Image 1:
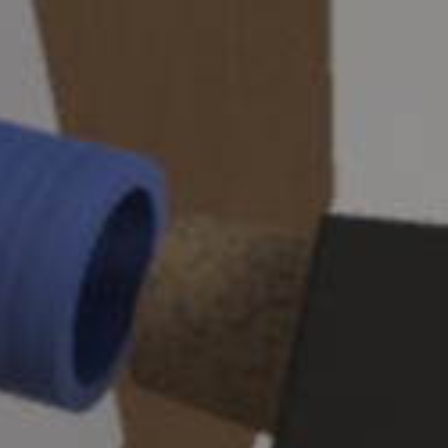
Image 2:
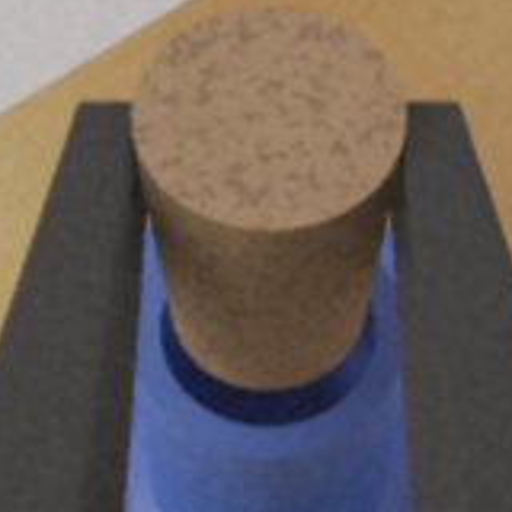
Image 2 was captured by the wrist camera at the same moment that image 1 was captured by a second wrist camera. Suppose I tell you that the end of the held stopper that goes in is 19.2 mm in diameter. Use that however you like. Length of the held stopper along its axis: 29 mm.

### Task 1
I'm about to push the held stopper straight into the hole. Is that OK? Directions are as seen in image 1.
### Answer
Yes. It's lined up and straight, so push it straight in.

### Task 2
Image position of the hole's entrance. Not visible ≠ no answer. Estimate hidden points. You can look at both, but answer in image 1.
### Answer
[115, 286]

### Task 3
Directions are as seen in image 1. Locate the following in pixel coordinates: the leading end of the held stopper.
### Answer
[165, 300]

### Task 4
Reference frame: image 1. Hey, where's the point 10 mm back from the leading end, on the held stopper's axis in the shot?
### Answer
[266, 328]

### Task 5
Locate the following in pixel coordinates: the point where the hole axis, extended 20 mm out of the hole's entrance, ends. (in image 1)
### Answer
[317, 342]

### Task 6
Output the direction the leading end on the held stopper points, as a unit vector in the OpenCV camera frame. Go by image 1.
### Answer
[-0.96, -0.26, 0.14]

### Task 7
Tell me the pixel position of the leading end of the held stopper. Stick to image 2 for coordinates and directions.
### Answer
[268, 300]

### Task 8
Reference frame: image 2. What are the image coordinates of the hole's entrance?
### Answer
[267, 326]

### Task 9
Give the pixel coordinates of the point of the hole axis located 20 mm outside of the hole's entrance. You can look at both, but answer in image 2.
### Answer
[267, 210]

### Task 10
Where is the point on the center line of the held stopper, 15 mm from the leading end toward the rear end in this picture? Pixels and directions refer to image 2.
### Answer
[268, 210]

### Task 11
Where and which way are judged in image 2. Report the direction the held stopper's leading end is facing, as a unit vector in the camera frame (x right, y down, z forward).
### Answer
[0.00, 0.60, 0.80]

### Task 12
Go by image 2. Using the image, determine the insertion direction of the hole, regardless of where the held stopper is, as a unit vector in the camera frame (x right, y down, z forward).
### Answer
[0.00, 0.60, 0.80]

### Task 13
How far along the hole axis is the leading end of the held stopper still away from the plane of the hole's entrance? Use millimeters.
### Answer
5.0 mm

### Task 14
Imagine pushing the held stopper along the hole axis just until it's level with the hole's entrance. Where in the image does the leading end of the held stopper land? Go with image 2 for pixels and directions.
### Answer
[268, 327]

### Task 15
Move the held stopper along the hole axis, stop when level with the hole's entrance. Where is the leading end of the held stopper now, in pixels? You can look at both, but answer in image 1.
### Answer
[115, 286]
